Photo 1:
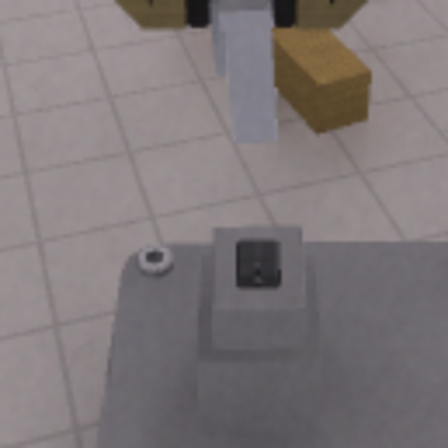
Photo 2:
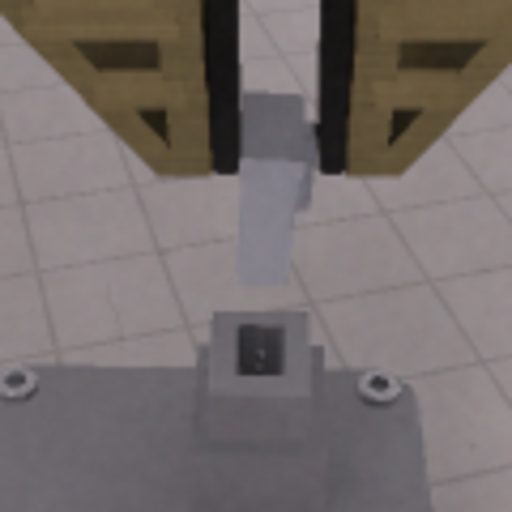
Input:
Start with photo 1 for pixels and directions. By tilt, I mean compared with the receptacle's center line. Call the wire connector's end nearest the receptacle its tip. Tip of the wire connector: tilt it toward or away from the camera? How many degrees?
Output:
Away, 6°
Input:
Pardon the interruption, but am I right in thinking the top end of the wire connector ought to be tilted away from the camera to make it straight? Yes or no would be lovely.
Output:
No
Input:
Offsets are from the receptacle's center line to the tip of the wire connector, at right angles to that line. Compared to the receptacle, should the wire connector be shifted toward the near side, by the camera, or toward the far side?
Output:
Toward the near side, 5.3 mm.
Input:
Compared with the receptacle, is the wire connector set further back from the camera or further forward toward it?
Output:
Further back
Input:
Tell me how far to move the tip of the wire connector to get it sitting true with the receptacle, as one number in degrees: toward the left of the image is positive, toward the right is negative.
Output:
3°
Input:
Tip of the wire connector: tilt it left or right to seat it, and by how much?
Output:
Left by 3°
